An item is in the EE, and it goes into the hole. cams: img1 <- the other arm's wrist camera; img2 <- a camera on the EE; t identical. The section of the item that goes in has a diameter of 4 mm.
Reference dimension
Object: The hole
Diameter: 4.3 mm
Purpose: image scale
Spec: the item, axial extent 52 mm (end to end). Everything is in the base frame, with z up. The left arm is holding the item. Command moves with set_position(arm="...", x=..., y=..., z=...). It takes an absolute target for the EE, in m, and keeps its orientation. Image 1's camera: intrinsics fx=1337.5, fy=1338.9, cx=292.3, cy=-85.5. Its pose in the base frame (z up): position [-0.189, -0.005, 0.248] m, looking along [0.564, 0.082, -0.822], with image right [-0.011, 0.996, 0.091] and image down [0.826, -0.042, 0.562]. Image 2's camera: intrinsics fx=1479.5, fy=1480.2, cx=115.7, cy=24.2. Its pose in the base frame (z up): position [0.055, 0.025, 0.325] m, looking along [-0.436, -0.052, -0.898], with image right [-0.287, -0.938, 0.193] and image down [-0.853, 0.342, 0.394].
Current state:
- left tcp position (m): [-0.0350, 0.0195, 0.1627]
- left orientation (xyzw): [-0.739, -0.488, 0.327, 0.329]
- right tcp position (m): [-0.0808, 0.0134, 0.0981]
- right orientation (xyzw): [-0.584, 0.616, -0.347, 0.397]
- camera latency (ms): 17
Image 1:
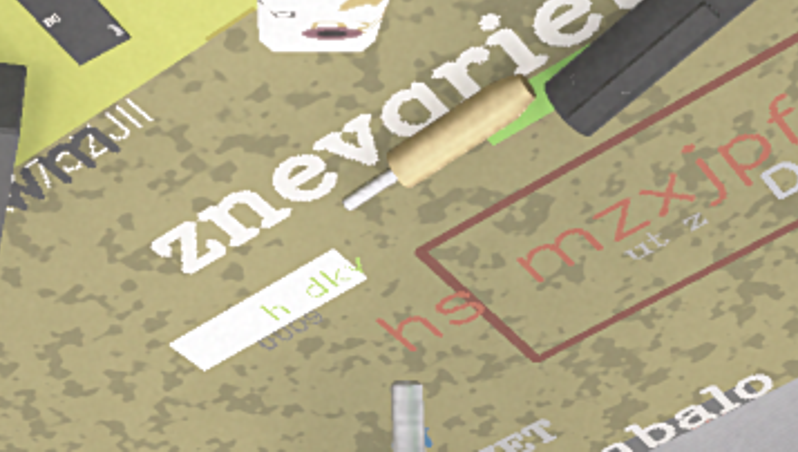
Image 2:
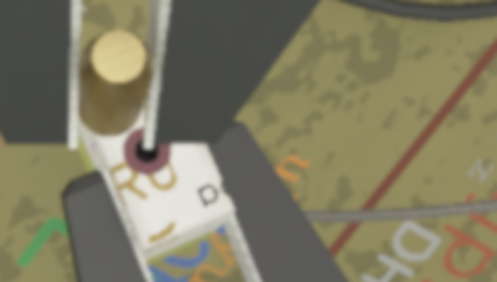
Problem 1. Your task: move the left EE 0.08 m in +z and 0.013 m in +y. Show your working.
Now at [-0.0350, 0.0195, 0.1627]
Move by [0.0000, 0.0130, 0.0800]
x: -0.0350 + 0.0000 = -0.0350
y: 0.0195 + 0.0130 = 0.0325
z: 0.1627 + 0.0800 = 0.2427
Final answer: set_position(arm="left", x=-0.0350, y=0.0325, z=0.2427)
